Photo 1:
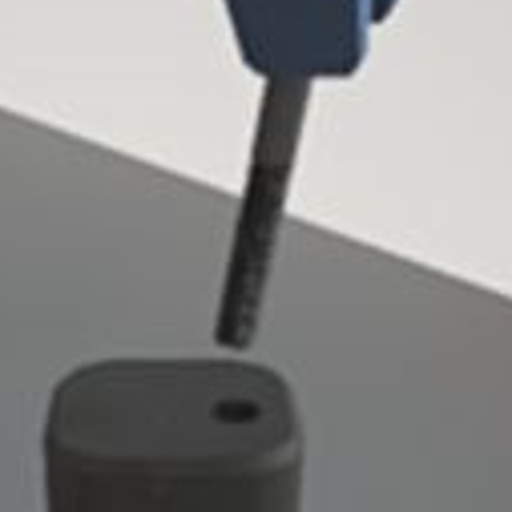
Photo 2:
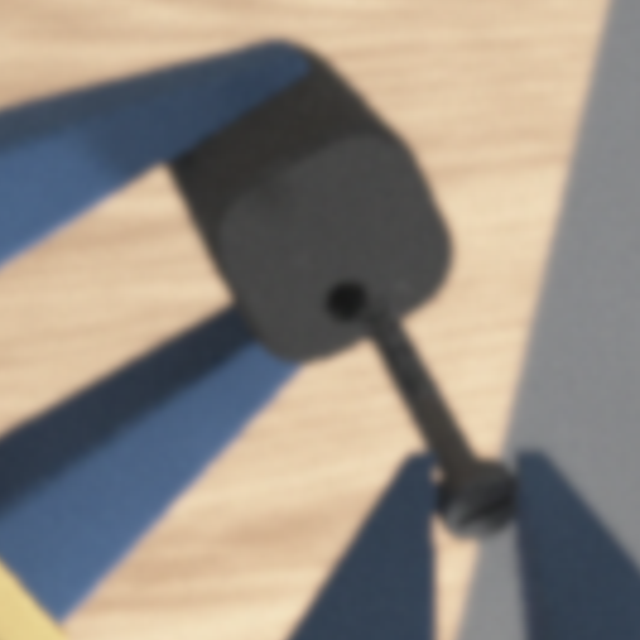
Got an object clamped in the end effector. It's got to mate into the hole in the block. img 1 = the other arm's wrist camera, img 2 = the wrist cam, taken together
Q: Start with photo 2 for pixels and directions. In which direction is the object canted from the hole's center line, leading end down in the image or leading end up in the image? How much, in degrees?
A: Up, 9°
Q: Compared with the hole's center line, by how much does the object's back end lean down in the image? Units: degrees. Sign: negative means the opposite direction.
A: 9
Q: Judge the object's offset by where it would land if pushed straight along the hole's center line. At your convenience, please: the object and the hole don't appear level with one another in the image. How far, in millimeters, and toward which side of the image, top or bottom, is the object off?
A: Toward the top, 1.1 mm
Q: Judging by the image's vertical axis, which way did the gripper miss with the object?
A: Up
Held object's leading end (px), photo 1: x=233, y=341
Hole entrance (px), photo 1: x=235, y=411
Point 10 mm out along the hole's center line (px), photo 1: x=239, y=307
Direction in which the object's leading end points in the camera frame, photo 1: [-0.13, 0.84, 0.53]
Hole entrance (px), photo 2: x=346, y=301
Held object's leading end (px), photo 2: x=377, y=314
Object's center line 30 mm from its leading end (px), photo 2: x=479, y=503
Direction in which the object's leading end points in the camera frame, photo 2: [-0.30, -0.61, 0.73]
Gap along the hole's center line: 6.0 mm
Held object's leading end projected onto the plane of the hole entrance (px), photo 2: x=361, y=290
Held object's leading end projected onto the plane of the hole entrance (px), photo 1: x=231, y=402
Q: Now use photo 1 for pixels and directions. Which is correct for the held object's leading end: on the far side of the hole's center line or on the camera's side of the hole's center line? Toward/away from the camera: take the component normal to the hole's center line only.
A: Far side
